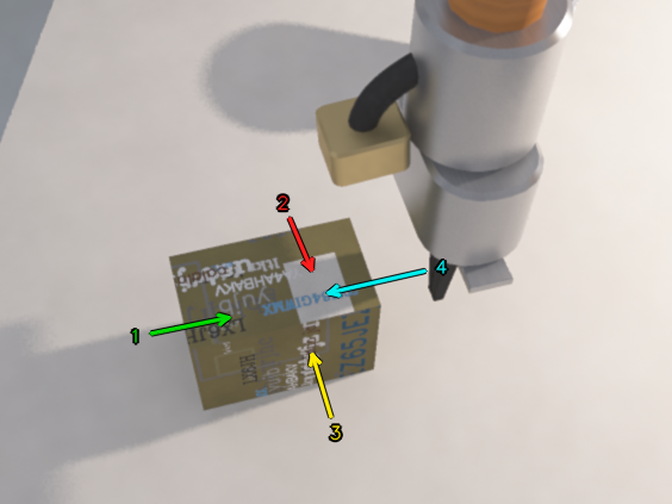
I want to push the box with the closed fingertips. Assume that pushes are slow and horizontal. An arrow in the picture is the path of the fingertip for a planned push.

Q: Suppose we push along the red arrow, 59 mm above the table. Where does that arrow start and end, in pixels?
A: From (289, 218) to (311, 269)

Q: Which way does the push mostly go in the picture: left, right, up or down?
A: down

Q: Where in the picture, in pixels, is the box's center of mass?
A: (275, 315)

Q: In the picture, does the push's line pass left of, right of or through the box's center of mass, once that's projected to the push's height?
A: Right of it

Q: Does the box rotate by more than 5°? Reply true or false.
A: true
